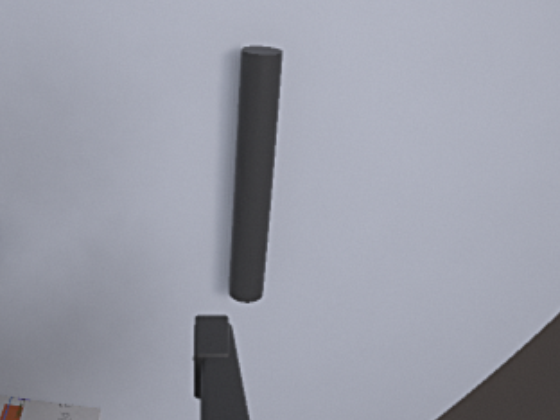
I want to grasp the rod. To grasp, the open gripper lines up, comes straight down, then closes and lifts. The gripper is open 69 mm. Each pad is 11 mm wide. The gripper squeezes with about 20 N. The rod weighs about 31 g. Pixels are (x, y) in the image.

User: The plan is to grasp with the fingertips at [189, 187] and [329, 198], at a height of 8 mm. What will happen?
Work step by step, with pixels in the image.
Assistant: Way in: clear.
The fingers overlap it by 11 mm from their tips.
Width at the pads: 19 mm
Once gripped, the pads press on it head-on.
Weight: about 31 g
Center of mass: [253, 182], 6 mm horizontally from the middle of where it's gripped
The pads can hold that.
Answer: It's held firmly, and lifts cleanly.
